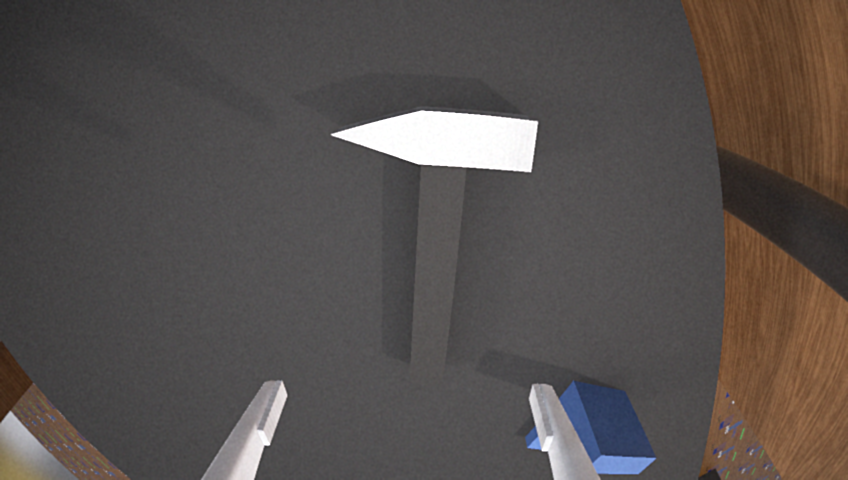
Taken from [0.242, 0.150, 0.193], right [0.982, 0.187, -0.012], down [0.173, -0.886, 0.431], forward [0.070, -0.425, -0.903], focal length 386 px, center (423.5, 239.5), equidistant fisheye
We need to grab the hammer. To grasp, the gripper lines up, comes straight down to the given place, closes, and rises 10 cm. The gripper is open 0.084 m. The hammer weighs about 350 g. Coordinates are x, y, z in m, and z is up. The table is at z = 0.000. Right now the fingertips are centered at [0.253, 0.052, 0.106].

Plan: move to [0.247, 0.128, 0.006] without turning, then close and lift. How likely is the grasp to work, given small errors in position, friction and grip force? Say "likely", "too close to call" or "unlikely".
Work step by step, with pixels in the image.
Open fingertips: [343, 116] and [516, 115]
Their height above the table: 0.006 m
Way in: a finger hits the hammer at [524, 127].
Answer: unlikely

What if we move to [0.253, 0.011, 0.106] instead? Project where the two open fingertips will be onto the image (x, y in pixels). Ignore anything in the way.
[290, 450] and [493, 457]

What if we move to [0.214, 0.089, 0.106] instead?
[170, 278] and [441, 284]

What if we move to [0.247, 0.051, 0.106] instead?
[267, 385] and [511, 392]
